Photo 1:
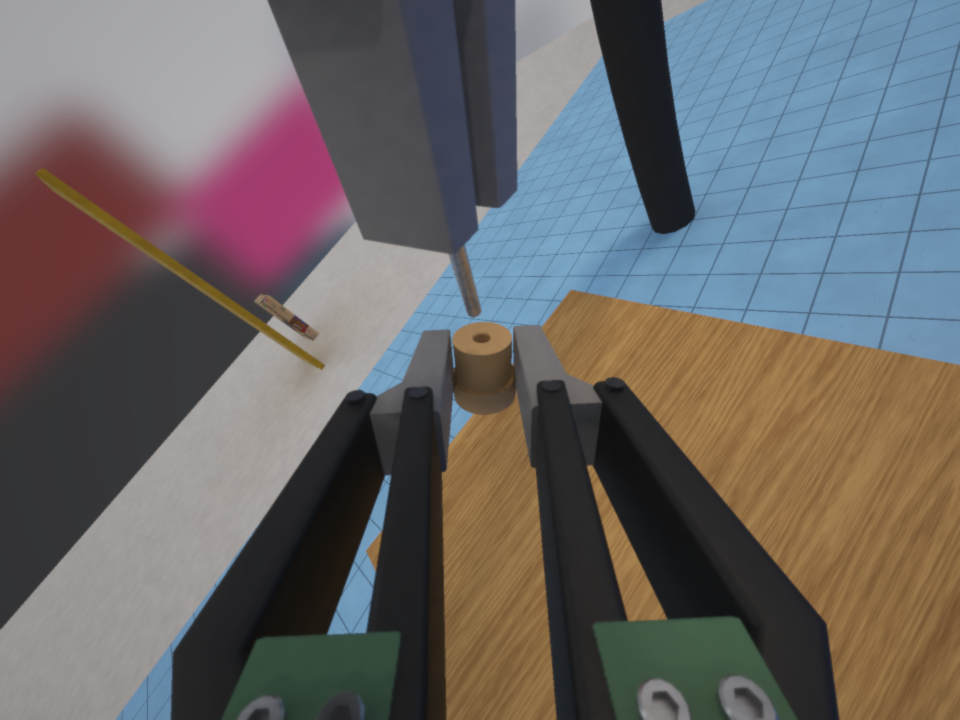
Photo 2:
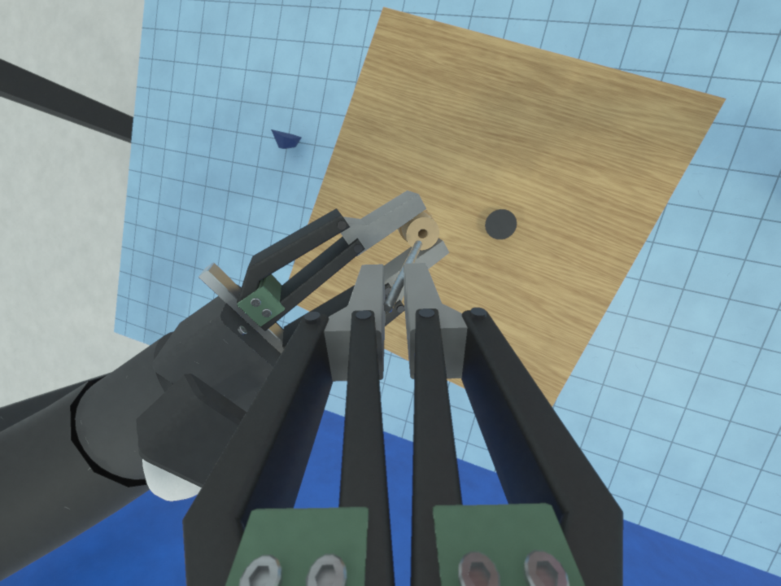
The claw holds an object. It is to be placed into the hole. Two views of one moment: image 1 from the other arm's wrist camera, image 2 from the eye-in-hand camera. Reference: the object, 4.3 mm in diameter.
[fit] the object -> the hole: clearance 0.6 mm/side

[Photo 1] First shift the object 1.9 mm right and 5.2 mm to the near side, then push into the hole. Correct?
No. That move goes the wrong way. Tilt the object's rear end 7° right and 25° to the far side, pivoting on its tip. Shift the object 1.9 mm right and 5.2 mm to the far side. Then push it straight in.
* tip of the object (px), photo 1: [474, 311]
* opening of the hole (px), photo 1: [482, 337]
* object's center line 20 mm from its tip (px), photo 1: [461, 265]
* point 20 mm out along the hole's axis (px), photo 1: [479, 279]
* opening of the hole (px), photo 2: [422, 234]
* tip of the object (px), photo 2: [418, 243]
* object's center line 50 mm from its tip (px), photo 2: [392, 297]
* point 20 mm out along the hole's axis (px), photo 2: [432, 246]
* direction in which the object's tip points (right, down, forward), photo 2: [0.28, -0.56, 0.78]
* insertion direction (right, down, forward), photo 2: [-0.15, -0.47, 0.87]
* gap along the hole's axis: 12.6 mm
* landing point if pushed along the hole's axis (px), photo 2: [413, 236]
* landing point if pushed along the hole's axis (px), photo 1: [476, 347]

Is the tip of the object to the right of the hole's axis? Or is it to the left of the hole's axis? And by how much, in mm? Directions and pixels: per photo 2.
left, 5.4 mm

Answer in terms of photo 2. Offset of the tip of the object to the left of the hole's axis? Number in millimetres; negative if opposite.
5.4

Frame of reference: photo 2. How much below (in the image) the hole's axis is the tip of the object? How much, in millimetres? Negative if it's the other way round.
1.1
